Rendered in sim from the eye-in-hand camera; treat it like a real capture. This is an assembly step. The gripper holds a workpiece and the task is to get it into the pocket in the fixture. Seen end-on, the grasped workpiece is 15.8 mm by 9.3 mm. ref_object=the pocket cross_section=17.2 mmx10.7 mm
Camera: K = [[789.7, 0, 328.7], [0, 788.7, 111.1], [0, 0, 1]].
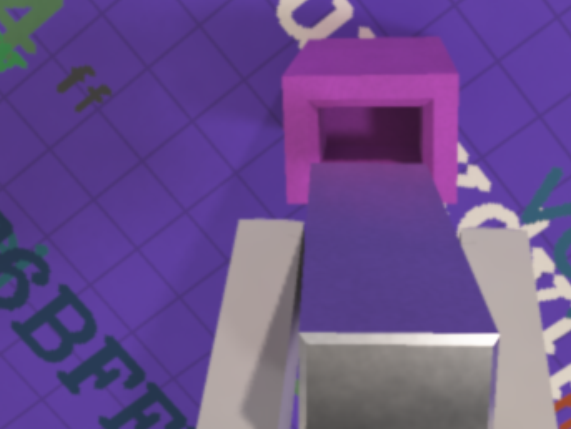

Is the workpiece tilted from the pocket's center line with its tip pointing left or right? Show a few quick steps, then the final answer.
Tip at (367, 194)
30 mm back along its center line: (382, 290)
If it were straight, that would be at (360, 290)
The difference has a component of 21.6 px right
At about 9.88 px/mm, that's 21.6 / 9.88 = 2.2 mm
Its tail end leans asin(2.2 / 30) = 4° that way, so its tip points left
Answer: Left

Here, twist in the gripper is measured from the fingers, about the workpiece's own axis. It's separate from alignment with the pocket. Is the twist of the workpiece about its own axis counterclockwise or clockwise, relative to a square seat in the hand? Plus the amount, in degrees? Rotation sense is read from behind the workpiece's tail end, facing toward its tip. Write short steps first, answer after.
Across its tip, its midline runs from (314, 193) to (420, 194)
Square in the fingers, that would run from (314, 193) to (420, 194)
So it's rolled about 0°
Answer: 0°

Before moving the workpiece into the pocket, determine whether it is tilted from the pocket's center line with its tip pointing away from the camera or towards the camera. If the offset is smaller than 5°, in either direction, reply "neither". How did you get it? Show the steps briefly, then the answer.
Tip at (367, 194)
30 mm back along its center line: (382, 290)
If it were straight, that would be at (360, 290)
The difference has a component of 1.2 px towards the camera
At about 9.09 px/mm, that's 1.2 / 9.09 = 0.1 mm
Its tail end leans asin(0.1 / 30) = 0° that way
Answer: neither

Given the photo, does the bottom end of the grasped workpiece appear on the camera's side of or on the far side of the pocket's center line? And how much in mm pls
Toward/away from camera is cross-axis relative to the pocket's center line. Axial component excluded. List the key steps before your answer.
Tip at (367, 194), pocket at (370, 140)
Gap along the axis ≈ 20.6 mm
Pushed straight in, it lands at (370, 153)
Its miss has a component of 12.8 px away from the camera
Scale that way ≈ 5.89 px/mm
Offset = 12.8 / 5.89 = 2.2 mm
Answer: Far side, 2.2 mm
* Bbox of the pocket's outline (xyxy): [316, 108, 423, 172]
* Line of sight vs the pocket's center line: 15°
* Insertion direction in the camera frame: [0.07, -0.22, 0.97]
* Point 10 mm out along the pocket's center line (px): (369, 157)
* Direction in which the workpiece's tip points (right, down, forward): [0.00, -0.22, 0.97]
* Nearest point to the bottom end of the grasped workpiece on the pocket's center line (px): (367, 179)
